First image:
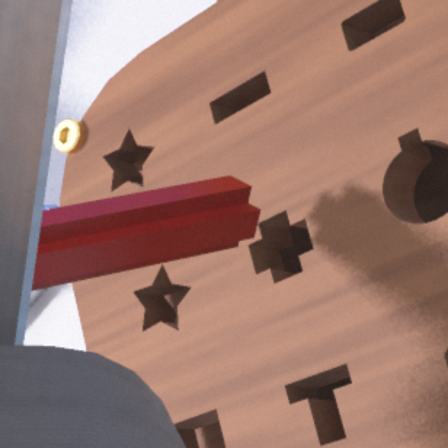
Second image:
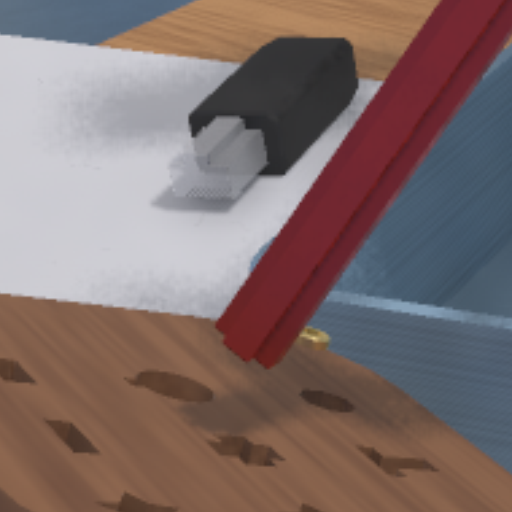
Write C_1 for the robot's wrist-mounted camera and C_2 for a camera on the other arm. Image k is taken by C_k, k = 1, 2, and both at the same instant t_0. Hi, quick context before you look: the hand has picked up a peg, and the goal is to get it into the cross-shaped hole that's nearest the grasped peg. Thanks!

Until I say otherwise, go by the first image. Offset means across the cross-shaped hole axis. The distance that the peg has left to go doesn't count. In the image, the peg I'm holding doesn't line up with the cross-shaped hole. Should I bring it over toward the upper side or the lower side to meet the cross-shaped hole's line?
lower
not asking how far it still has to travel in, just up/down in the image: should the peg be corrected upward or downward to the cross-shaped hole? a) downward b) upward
a
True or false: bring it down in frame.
True
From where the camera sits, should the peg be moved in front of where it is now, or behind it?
behind
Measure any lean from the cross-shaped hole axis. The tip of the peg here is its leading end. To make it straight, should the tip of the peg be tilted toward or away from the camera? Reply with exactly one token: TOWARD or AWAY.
AWAY
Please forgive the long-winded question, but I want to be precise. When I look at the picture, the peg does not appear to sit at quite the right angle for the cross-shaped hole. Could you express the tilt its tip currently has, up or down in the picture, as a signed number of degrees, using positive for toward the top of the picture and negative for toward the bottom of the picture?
+18°
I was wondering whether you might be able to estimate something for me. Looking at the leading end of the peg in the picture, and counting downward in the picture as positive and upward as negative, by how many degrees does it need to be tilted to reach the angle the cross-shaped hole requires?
+18°
